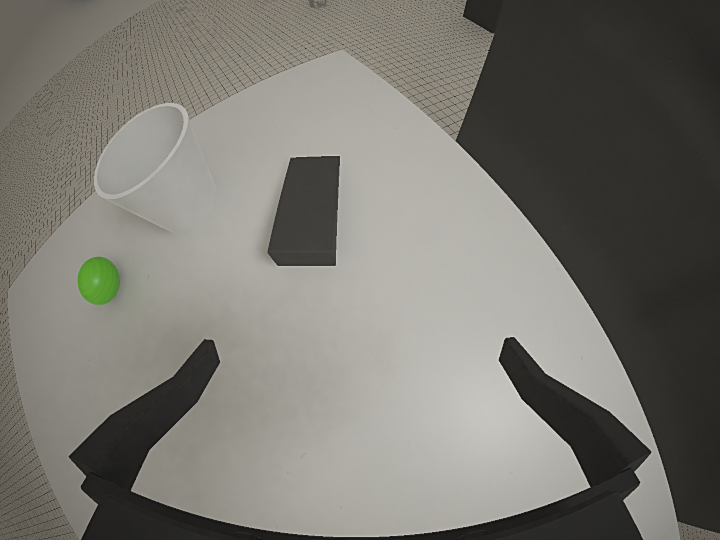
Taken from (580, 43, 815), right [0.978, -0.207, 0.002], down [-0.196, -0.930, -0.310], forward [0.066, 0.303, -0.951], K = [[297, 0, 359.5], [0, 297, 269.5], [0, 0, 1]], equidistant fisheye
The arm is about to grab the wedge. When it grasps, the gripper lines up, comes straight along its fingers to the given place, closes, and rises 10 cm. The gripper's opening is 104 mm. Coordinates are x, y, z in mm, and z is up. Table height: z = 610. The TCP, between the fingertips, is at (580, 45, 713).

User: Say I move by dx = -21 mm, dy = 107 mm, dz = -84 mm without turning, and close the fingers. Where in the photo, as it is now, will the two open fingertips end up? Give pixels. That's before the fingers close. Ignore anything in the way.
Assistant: (234, 218) and (372, 214)

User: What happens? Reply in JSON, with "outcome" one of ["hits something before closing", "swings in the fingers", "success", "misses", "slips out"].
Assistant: {"outcome": "success"}

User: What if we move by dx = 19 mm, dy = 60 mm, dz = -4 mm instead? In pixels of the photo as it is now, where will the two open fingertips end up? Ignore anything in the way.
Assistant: (253, 203) and (490, 203)

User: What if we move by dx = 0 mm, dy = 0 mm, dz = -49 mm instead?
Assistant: (259, 356) and (459, 355)

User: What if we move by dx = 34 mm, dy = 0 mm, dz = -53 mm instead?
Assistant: (322, 346) and (509, 339)

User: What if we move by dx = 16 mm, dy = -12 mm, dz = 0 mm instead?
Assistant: (262, 380) and (542, 367)

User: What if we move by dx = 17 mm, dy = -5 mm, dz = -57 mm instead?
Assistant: (294, 361) and (483, 355)

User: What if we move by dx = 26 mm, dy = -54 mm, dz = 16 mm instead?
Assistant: (308, 506) and (600, 457)

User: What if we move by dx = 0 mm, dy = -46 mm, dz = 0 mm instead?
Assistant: (241, 473) and (522, 462)

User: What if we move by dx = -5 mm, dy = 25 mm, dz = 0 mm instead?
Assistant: (201, 288) and (472, 287)
